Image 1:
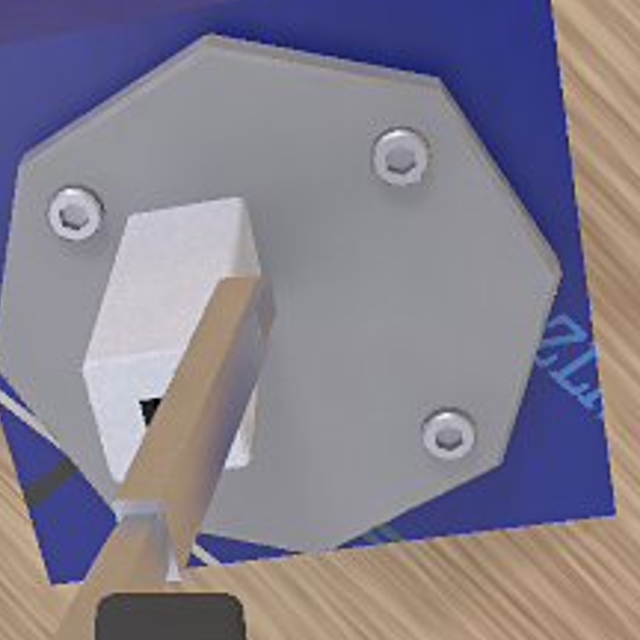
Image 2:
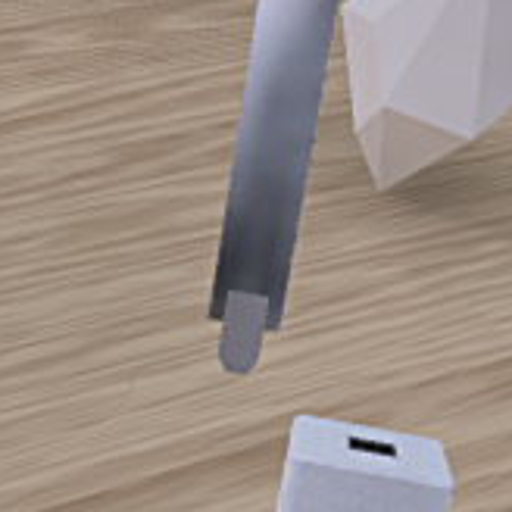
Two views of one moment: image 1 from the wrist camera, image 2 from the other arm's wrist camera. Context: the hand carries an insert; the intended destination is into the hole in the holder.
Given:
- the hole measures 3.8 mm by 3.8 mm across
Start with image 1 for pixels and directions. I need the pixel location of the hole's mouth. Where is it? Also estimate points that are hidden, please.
[166, 416]
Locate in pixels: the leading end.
[256, 286]
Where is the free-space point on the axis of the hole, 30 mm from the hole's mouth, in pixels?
[125, 618]
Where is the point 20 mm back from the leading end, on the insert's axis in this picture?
[205, 404]
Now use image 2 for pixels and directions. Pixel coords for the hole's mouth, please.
[372, 446]
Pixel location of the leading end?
[236, 369]
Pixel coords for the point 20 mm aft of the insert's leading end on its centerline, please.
[273, 153]
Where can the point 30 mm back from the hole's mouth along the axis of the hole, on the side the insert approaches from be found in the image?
[442, 86]
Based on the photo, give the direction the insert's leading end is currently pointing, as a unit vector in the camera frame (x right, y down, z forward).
[-0.13, 0.89, 0.44]
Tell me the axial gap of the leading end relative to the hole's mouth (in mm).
2
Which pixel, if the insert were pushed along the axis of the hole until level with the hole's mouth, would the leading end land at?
[232, 388]
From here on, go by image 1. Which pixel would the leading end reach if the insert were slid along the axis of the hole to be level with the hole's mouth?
[257, 277]
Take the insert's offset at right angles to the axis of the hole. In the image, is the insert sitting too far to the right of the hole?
Yes
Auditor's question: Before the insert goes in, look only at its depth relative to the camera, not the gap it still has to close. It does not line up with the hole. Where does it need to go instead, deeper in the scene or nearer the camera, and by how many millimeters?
Deeper in the scene, 15 mm
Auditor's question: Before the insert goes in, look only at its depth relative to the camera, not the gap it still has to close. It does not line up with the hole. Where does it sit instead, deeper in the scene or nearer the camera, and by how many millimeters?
Nearer the camera, 15 mm
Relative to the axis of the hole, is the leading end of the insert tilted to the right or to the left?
Right
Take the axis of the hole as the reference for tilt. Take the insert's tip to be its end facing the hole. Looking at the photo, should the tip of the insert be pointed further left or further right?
It should be pointed further left.
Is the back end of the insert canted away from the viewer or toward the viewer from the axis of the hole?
Away
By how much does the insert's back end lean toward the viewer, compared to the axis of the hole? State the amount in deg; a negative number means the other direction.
-3
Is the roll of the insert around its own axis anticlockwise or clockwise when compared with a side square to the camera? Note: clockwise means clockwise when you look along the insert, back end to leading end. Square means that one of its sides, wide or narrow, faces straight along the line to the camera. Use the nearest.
Anticlockwise
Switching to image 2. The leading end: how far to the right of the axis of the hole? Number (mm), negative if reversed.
-13
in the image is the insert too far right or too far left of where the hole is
too far left
